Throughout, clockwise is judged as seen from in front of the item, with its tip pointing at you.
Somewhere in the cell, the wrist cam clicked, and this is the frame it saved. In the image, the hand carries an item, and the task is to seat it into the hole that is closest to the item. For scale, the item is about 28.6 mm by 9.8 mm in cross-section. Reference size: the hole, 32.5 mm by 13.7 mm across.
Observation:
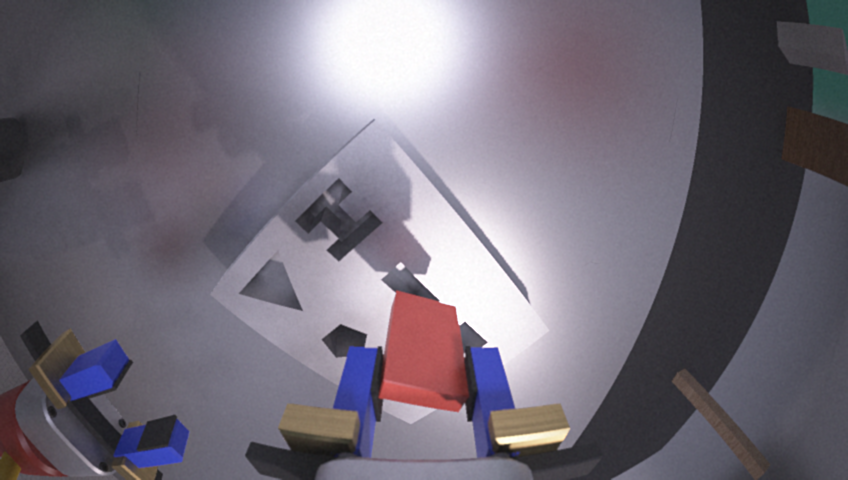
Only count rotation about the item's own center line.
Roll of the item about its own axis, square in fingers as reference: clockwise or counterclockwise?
counterclockwise
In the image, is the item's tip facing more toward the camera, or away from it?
away
